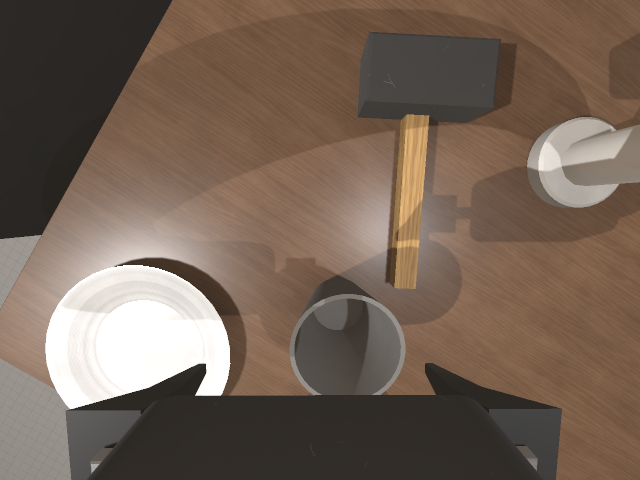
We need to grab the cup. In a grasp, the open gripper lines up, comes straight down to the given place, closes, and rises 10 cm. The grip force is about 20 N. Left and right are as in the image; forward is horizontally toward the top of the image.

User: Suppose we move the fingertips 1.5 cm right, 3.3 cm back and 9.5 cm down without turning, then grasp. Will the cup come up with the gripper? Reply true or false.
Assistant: true
